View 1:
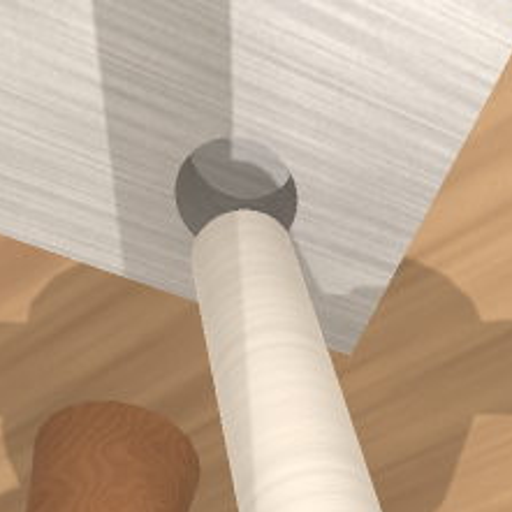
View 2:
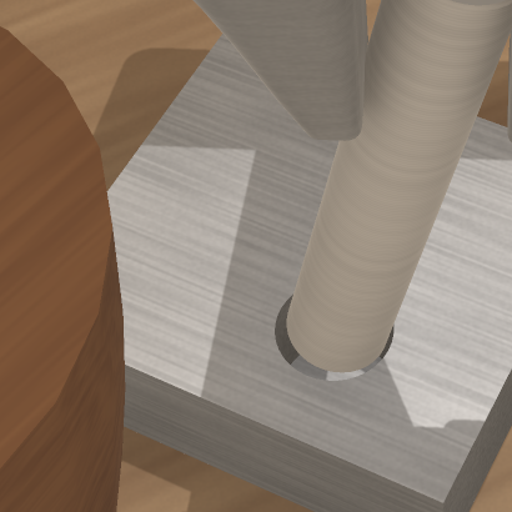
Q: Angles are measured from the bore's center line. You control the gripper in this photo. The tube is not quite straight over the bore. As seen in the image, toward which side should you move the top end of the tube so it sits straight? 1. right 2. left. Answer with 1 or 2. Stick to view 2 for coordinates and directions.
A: 2

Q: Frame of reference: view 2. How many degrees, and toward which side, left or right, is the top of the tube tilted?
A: 11 degrees, right

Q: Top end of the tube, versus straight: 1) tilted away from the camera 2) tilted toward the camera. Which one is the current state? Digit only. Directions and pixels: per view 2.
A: 2

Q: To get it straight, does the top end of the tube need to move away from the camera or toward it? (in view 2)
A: Away

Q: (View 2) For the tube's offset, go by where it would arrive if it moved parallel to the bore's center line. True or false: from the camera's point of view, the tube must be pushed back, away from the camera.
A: True
